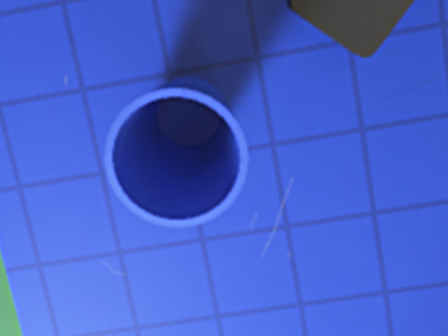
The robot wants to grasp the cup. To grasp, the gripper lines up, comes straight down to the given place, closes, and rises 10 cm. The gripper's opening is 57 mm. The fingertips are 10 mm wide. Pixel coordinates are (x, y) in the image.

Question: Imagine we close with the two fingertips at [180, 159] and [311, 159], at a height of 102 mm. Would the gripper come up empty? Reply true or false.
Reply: true
